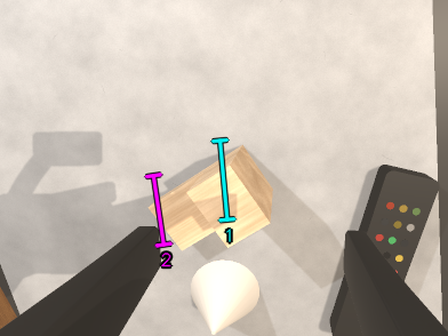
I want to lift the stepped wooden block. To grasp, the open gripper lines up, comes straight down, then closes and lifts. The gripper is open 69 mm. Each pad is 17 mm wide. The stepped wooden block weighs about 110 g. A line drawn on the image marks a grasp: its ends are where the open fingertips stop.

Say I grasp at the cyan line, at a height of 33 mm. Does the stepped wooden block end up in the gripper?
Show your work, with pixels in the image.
Open fingertips: (220, 140) and (227, 219)
Way in: a finger hits the stepped wooden block at (227, 247).
Answer: No
